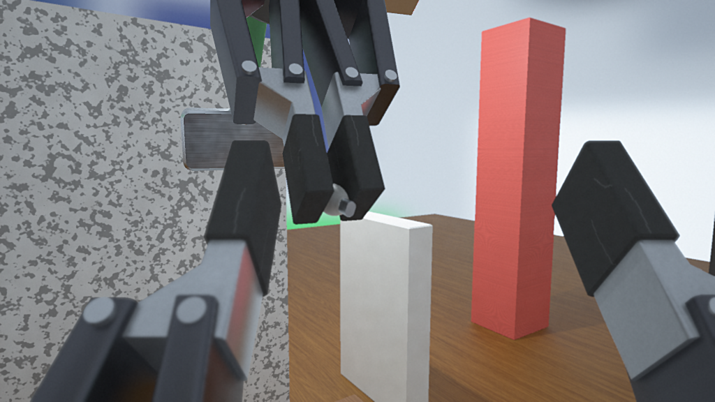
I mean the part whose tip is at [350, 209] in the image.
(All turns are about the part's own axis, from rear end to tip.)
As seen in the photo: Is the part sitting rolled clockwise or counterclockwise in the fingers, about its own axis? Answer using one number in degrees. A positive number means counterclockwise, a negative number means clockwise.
-17

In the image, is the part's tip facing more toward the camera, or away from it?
toward
